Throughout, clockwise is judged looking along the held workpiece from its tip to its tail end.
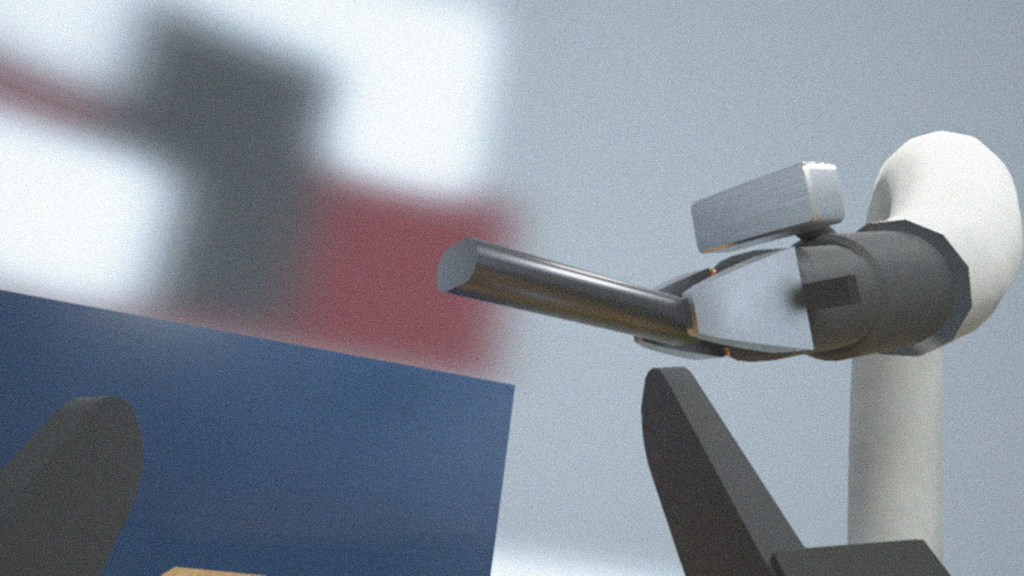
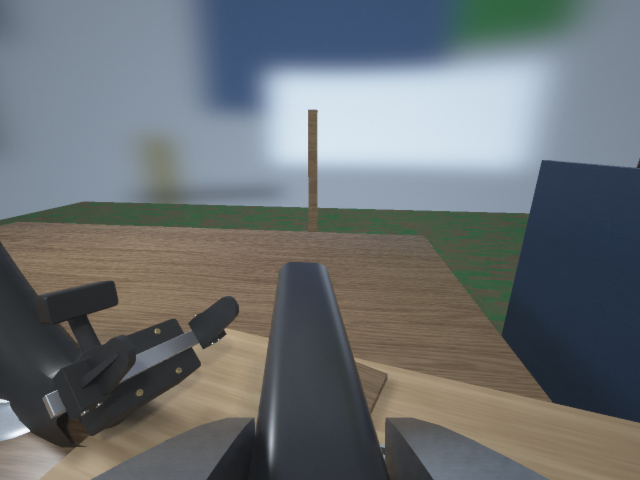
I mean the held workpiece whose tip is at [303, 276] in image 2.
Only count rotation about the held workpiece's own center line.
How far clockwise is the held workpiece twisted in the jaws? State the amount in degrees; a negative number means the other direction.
-5
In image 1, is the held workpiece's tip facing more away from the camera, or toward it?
toward
